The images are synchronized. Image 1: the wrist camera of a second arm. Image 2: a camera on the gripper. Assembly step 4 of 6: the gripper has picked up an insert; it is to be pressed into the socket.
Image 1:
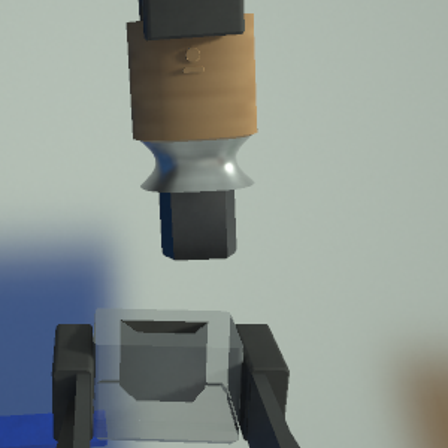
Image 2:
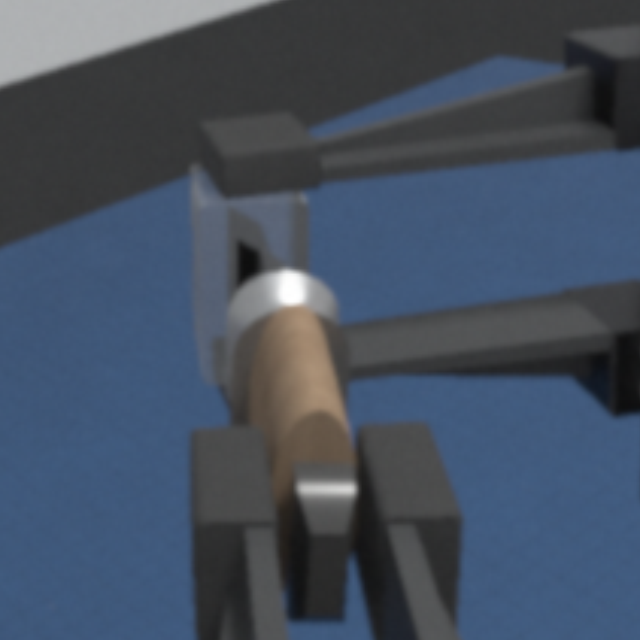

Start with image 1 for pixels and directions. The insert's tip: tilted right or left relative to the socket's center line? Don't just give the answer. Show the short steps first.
Tip at (200, 256)
30 mm back along its center line: (194, 123)
If it were straight, that would be at (204, 123)
The difference has a component of 10.7 px left
At about 4.7 px/mm, that's 10.7 / 4.7 = 2.3 mm
Its rear end leans asin(2.3 / 30) = 4° that way, so its tip points right
Answer: right

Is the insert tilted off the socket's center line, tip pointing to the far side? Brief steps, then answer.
Tip at (200, 256)
30 mm back along its center line: (194, 123)
If it were straight, that would be at (204, 123)
The difference has a component of 0.6 px to the far side
At about 0.7 px/mm, that's 0.6 / 0.7 = 0.9 mm
Its rear end leans asin(0.9 / 30) = 2° that way, so its tip points to the near side
Answer: no

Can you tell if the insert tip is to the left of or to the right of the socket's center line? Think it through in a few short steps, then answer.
Tip at (200, 256), socket at (165, 326)
Gap along the axis ≈ 17.0 mm
Pushed straight in, it lands at (197, 328)
Its miss has a component of 32.4 px right
Scale that way ≈ 4.45 px/mm
Offset = 32.4 / 4.45 = 7.3 mm
Answer: right
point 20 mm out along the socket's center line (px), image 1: (167, 243)
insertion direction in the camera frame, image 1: [-0.01, 0.99, 0.17]
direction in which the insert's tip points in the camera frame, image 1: [0.07, 0.99, 0.13]
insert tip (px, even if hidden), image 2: (270, 295)
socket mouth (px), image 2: (255, 294)
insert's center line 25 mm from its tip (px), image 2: (287, 382)
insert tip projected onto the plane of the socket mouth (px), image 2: (257, 253)
